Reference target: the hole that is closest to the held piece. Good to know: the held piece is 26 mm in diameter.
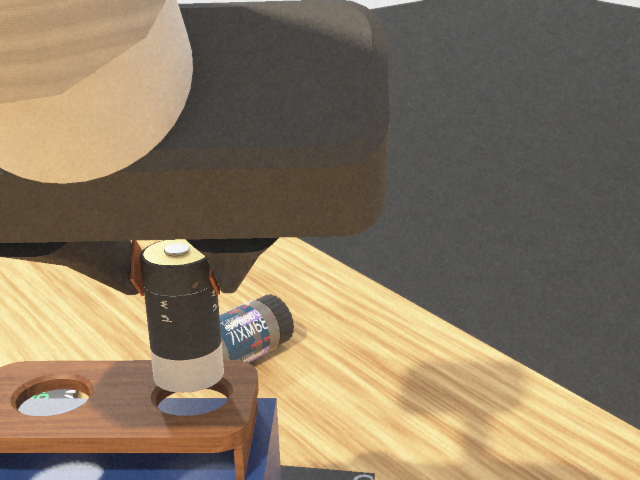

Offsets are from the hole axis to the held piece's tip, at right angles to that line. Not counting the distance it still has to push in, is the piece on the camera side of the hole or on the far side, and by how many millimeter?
On the far side, 1.9 mm.
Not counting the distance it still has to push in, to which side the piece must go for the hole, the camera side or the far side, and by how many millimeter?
To the camera side, 1.9 mm.
